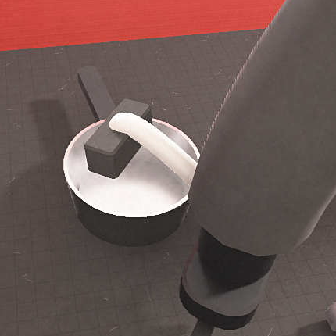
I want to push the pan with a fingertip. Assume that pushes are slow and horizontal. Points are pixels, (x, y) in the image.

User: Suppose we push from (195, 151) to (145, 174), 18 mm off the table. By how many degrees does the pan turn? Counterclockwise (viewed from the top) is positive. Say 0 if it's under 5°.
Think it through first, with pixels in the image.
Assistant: In the image, it goes mostly left.
The center of mass is at (129, 181).
The push's line passes through the center of mass.
Pushing left, through the center of mass, slides it with almost no turn.
Answer: 0
